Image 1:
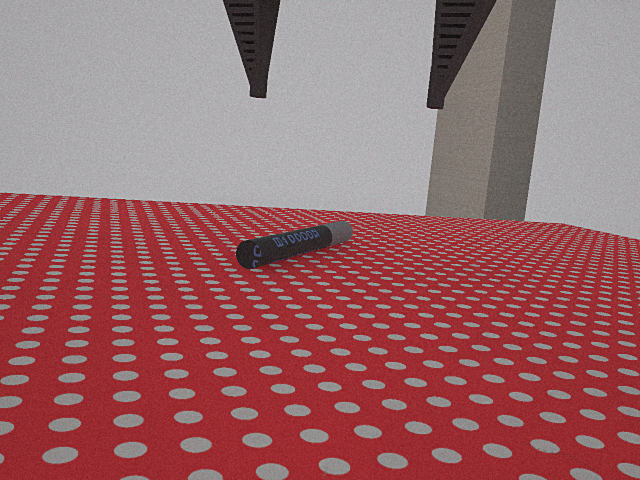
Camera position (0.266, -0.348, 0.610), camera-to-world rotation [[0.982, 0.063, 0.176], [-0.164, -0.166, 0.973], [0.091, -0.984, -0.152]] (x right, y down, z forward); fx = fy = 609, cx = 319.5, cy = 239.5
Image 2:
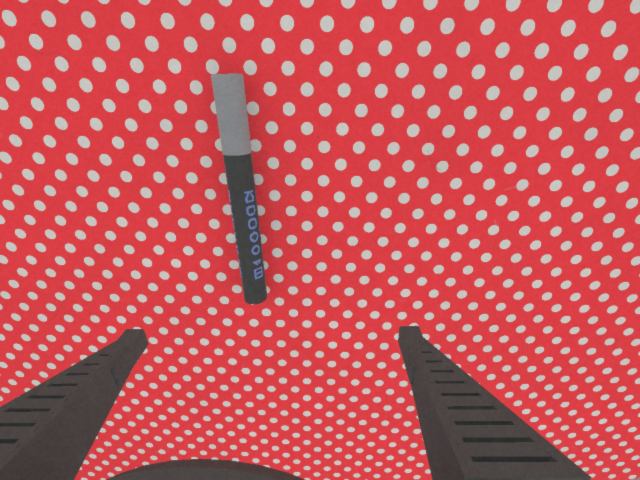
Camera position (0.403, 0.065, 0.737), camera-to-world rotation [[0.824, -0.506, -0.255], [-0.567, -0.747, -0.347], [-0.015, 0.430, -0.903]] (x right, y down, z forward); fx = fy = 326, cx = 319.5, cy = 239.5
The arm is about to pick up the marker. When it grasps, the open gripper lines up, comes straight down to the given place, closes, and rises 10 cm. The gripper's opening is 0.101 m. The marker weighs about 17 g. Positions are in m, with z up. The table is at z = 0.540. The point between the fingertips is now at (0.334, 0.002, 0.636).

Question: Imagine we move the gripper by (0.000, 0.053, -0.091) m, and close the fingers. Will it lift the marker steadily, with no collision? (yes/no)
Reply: yes

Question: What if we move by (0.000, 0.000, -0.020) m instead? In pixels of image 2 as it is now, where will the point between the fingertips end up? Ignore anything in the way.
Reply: (278, 304)

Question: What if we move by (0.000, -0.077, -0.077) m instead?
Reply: (356, 330)
